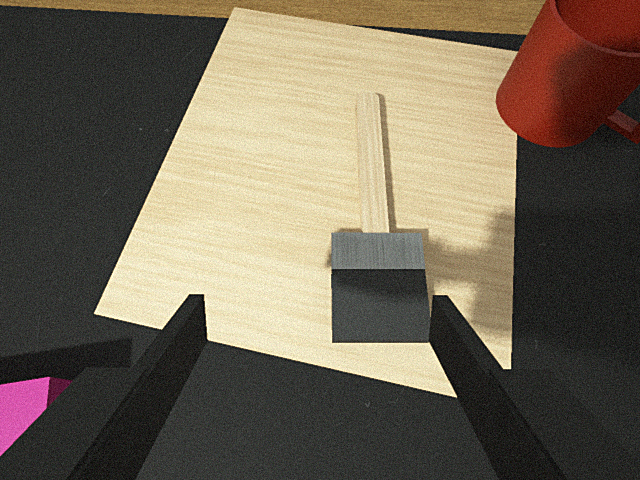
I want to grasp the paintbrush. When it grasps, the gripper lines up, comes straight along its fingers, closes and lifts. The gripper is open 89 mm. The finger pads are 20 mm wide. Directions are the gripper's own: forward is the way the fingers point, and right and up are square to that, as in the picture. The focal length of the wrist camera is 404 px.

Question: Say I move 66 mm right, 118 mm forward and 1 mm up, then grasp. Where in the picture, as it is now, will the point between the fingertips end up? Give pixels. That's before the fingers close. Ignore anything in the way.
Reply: (416, 236)

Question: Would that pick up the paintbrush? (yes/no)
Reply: no

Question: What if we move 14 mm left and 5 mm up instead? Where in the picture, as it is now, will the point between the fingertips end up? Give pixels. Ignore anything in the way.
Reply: (284, 305)

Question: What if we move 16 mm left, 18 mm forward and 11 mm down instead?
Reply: (282, 320)

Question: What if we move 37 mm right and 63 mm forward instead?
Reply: (386, 264)

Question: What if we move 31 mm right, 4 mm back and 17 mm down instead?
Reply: (395, 359)
